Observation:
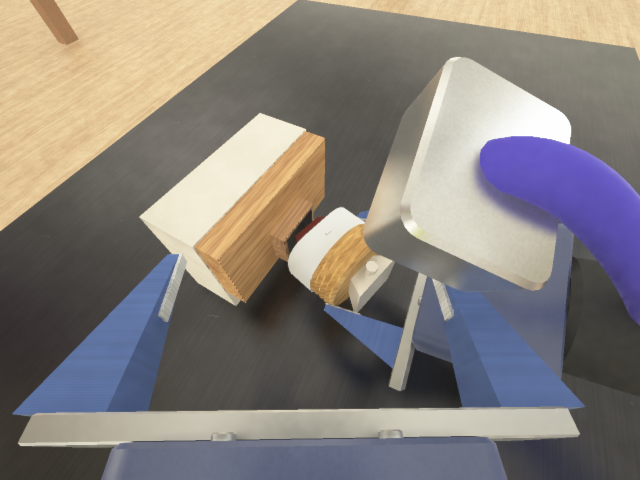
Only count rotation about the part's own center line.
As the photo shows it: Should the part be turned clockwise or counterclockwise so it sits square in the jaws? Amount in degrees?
counterclockwise, 12.4°
